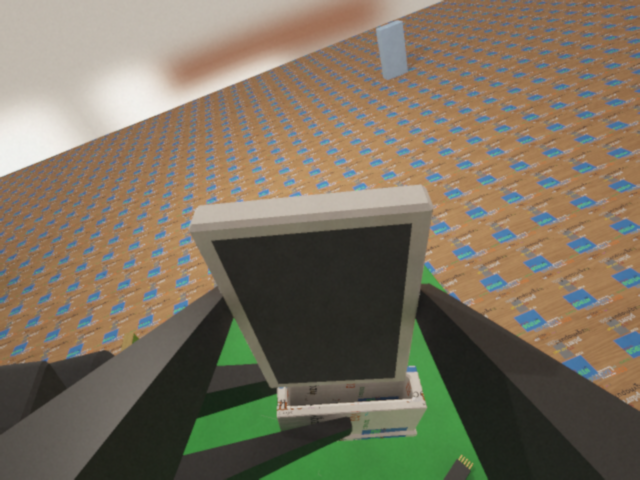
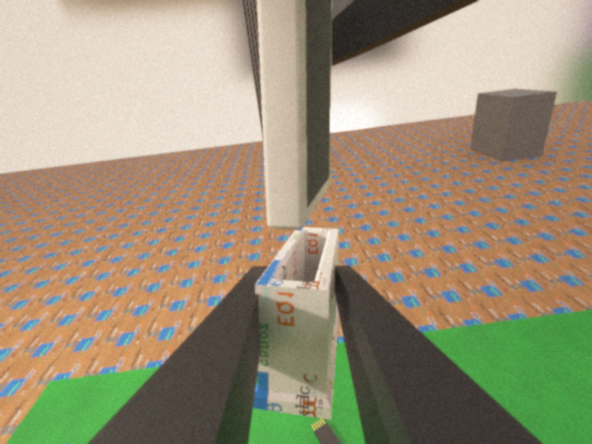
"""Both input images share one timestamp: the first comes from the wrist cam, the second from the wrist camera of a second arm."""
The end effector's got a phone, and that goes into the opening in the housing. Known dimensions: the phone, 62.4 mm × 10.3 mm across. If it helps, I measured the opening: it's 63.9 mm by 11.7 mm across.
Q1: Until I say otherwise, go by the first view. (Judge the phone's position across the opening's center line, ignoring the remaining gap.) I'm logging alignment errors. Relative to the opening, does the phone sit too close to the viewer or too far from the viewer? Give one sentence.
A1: It sits too close to the viewer.
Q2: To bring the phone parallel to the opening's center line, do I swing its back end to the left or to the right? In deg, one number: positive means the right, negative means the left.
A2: 5
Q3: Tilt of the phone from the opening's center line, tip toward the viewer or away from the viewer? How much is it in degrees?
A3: Away, 1°
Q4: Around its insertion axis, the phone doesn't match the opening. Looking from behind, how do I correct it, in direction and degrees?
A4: Counter-clockwise by 3°
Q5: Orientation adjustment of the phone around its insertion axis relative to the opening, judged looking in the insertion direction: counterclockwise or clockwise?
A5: counterclockwise
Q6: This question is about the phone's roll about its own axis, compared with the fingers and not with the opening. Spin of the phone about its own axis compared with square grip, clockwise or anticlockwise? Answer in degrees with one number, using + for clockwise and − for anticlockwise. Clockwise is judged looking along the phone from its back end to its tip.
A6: 0
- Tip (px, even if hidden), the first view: [336, 374]
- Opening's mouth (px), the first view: [349, 390]
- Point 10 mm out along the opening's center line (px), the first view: [350, 381]
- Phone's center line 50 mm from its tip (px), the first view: [326, 316]
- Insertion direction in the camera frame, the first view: [0.02, 0.72, 0.69]
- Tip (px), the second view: [306, 203]
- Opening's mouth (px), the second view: [308, 248]
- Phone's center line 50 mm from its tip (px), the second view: [304, 48]
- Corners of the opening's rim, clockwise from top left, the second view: [305, 229], [328, 230], [314, 281], [275, 278]
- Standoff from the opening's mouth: 19.2 mm
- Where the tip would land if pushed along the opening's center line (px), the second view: [305, 254]
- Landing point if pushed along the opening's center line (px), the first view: [335, 390]
